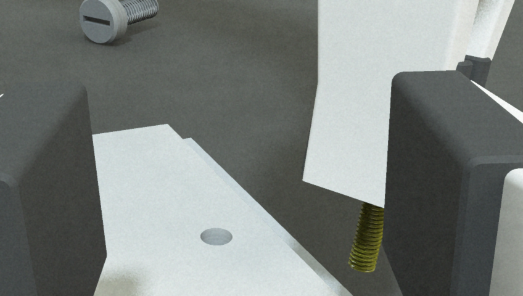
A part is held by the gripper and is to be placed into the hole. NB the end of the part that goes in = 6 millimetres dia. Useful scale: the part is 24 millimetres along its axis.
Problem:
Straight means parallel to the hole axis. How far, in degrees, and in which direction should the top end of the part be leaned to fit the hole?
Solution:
5° to the left

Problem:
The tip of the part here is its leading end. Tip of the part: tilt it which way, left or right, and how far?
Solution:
5° to the right

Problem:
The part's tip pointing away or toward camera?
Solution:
toward

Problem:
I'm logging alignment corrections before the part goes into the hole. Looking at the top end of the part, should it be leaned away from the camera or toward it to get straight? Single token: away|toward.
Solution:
toward

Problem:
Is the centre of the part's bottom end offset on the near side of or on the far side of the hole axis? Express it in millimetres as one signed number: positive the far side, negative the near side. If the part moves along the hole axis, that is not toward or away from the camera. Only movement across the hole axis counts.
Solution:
-8.6

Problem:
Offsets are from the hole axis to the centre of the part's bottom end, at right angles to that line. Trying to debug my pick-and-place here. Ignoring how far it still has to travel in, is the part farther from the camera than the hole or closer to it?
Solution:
Closer
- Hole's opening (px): (216, 236)
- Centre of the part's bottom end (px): (361, 266)
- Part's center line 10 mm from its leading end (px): (371, 223)
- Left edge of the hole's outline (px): (200, 234)
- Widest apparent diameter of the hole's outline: 32 px
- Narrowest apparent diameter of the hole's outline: 18 px
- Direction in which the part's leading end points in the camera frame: [-0.17, 0.95, 0.26]
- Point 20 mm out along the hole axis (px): (219, 158)
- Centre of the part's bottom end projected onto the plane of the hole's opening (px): (360, 273)
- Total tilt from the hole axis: 11°
